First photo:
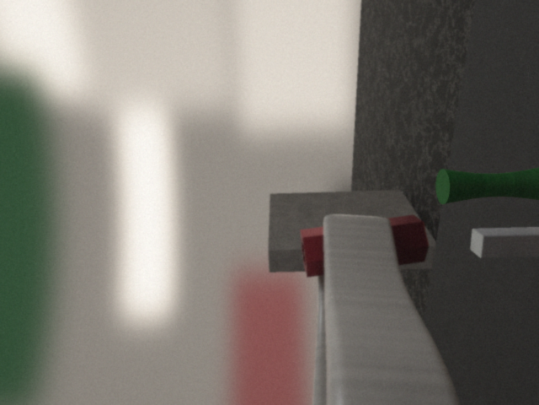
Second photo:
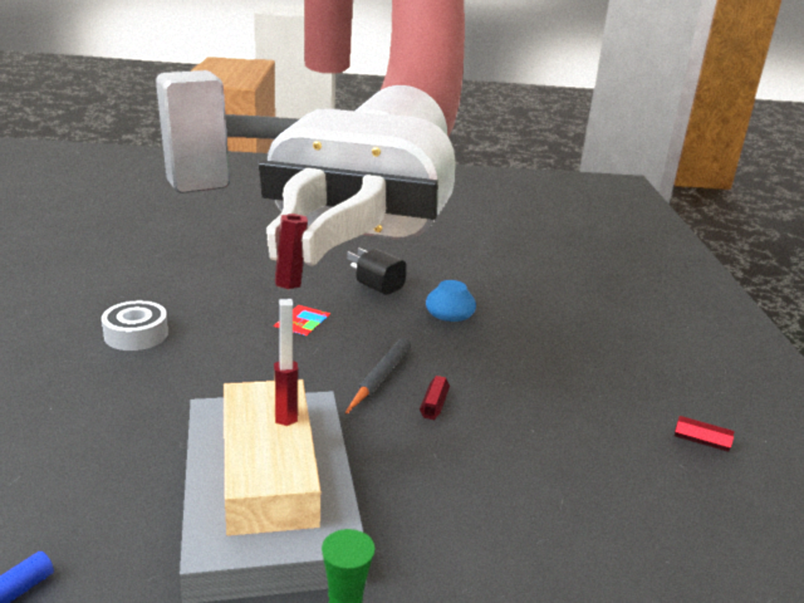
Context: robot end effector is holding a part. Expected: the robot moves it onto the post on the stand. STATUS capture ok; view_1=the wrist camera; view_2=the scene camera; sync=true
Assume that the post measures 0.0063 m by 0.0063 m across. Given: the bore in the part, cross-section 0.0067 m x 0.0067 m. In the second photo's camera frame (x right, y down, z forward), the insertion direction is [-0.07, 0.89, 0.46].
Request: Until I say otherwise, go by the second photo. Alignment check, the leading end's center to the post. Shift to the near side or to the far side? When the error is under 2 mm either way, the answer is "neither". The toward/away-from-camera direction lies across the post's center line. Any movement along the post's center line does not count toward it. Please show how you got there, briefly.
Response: The second photo: leading end at [287, 284], post at [286, 302]
The first photo: leading end at [419, 237], post at [476, 242]
Let g be the gap along the axis, d the offset away from the second photo's camera, and s the offset to the right in the second photo
s ≈ 0.8 mm
In the second photo it looks 8.9 mm out along the axis: 0.89 g + 0.47 d = 8.9
In the first photo it looks 14.5 mm out along the axis: 0.91 g - 0.38 d + 0.18 s = 14.5
Solving: g = 13.2 mm, d = -6.1 mm
Final answer: far side
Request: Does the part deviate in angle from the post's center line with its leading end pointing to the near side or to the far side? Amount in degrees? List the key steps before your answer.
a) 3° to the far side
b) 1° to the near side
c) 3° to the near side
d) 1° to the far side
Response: Leading end at [287, 284]
30 mm back along its center line: [293, 225]
If it were straight, that would be at [287, 226]
The difference has a component of 1.3 px to the far side
At about 0.81 px/mm, that's 1.3 / 0.81 = 1.6 mm
Its back end leans asin(1.6 / 30) = 3° that way, so its leading end points to the near side
Final answer: c
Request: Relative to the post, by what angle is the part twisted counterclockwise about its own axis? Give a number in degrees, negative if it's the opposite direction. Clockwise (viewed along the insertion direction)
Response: 1
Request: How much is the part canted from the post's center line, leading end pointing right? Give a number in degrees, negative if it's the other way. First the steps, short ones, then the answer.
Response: Leading end at [287, 284]
30 mm back along its center line: [293, 225]
If it were straight, that would be at [287, 226]
The difference has a component of 5.9 px right
At about 2.15 px/mm, that's 5.9 / 2.15 = 2.7 mm
Its back end leans asin(2.7 / 30) = 5° that way, so its leading end points left
Final answer: -5
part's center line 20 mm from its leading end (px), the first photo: [351, 246]
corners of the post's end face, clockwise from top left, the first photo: [472, 228], [483, 235], [481, 258], [470, 249]
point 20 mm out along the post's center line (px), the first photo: [402, 244]
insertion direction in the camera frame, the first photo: [1.00, -0.03, -0.03]
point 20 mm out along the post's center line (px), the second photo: [285, 266]
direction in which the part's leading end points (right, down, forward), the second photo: [-0.15, 0.91, 0.40]
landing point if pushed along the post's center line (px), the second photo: [287, 308]
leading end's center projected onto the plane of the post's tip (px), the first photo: [466, 236]
